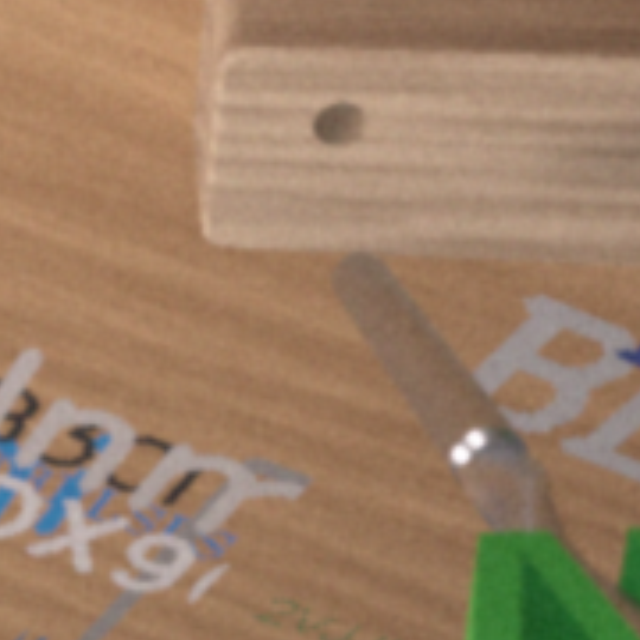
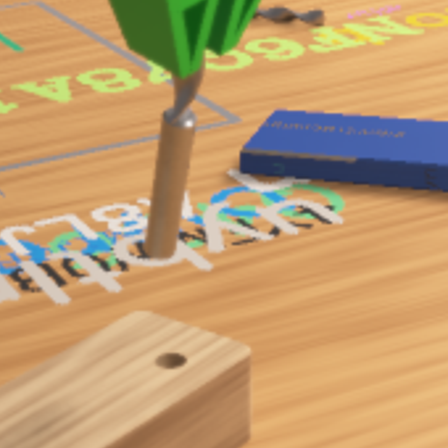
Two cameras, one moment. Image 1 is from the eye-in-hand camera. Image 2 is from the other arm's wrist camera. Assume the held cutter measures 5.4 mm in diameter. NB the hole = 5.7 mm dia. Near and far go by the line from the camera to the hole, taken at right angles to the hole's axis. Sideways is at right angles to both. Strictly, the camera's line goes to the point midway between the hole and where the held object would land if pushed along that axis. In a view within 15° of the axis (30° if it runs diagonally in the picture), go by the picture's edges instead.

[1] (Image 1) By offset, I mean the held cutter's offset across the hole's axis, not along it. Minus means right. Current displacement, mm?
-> 2.1 mm

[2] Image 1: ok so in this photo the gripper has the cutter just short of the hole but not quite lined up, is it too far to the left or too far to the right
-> too far to the left

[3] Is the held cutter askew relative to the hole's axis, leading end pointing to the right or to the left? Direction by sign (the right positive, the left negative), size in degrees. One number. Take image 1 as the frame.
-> -12

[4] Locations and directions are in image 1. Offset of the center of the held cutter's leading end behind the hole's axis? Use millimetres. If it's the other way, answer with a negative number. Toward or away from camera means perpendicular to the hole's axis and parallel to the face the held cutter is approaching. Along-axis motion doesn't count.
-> +2.2

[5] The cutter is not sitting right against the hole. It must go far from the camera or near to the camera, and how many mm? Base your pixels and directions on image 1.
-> Near to the camera, by 2.2 mm.

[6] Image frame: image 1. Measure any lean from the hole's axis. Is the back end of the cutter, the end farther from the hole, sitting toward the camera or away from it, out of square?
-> Toward the camera

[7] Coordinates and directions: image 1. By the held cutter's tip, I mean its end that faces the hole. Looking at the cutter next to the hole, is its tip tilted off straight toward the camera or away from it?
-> Its tip is tilted off away from the camera.

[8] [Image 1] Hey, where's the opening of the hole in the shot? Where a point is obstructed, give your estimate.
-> x=340, y=124

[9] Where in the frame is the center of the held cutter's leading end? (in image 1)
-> x=357, y=275

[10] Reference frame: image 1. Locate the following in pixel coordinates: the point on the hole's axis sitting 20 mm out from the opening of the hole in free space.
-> x=377, y=259

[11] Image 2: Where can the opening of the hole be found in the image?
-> x=170, y=360

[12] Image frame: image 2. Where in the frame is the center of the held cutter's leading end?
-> x=159, y=251

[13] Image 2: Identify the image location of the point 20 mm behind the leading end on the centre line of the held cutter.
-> x=174, y=154

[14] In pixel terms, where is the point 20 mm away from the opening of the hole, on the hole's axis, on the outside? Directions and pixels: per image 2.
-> x=167, y=254

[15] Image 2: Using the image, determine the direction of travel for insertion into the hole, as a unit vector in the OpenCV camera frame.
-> [0.06, 0.85, 0.52]

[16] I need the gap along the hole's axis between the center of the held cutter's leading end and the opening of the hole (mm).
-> 19.2

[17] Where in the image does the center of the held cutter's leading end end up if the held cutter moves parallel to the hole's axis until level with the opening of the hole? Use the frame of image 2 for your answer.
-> x=162, y=353

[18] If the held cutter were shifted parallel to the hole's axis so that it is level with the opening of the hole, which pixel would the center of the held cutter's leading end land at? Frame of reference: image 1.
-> x=325, y=145

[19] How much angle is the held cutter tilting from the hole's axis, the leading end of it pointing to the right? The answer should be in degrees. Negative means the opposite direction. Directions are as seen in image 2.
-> -8
